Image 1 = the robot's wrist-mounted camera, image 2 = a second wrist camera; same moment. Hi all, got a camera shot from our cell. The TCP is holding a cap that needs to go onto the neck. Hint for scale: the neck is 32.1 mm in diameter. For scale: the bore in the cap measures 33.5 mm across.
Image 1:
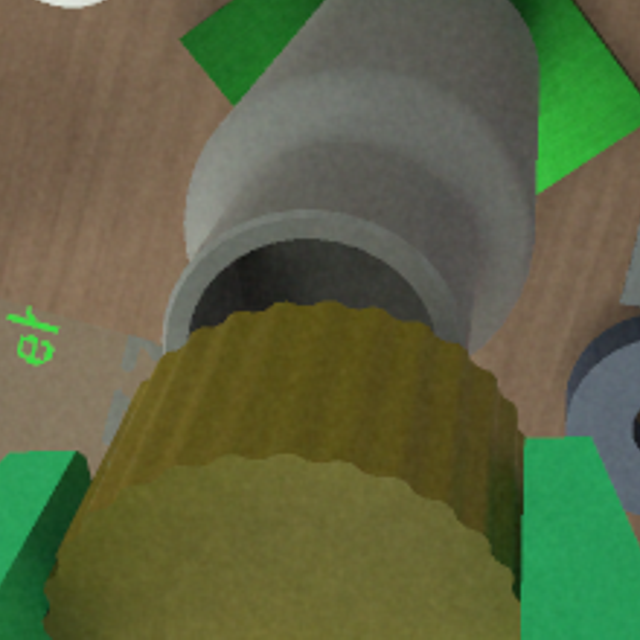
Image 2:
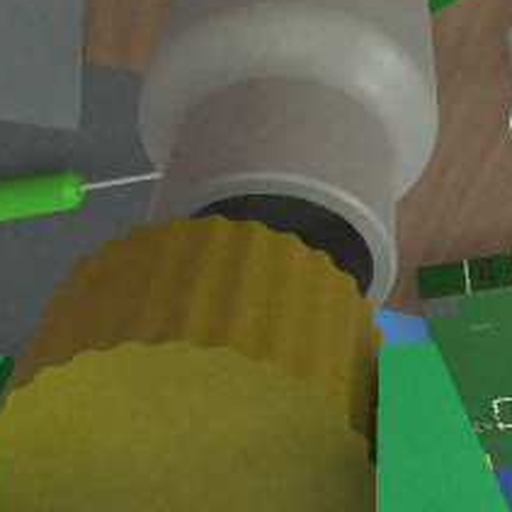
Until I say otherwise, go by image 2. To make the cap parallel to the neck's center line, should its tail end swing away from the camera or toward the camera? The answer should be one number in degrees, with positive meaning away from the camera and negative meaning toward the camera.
8.3
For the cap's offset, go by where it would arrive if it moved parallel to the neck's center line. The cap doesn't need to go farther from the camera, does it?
Yes, it does.
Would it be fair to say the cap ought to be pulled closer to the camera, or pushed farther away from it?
pushed
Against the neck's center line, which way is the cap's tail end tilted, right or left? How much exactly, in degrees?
left, 2.2°
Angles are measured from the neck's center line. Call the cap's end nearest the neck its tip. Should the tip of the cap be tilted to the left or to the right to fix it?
The tip should be tilted to the left.
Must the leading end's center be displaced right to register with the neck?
yes
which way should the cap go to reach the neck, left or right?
right
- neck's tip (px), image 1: [313, 354]
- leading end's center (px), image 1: [328, 465]
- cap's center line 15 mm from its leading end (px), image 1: [291, 623]
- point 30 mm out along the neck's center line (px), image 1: [222, 590]
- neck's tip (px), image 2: [269, 269]
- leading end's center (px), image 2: [214, 354]
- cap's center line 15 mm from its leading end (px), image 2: [182, 484]
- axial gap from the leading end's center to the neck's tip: 13 mm
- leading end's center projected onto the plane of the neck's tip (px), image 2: [232, 255]
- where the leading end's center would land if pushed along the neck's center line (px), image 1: [355, 376]
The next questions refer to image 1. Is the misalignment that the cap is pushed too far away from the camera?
Yes
